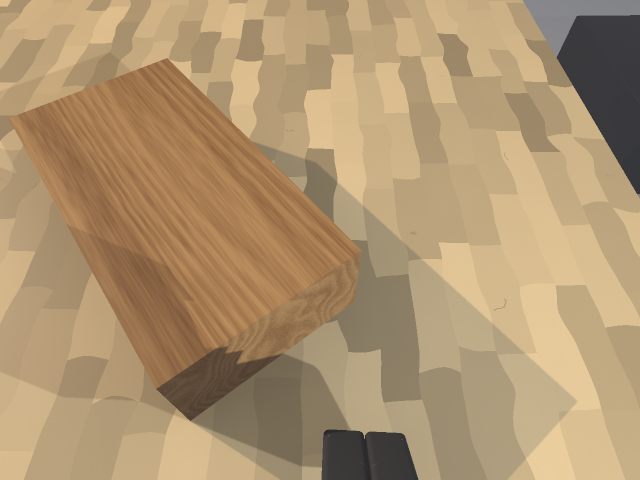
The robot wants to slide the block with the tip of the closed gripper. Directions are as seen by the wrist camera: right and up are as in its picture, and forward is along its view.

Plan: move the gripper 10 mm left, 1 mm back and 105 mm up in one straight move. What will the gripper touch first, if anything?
Nothing

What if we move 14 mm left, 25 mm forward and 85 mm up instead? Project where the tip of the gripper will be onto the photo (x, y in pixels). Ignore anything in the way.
(311, 151)
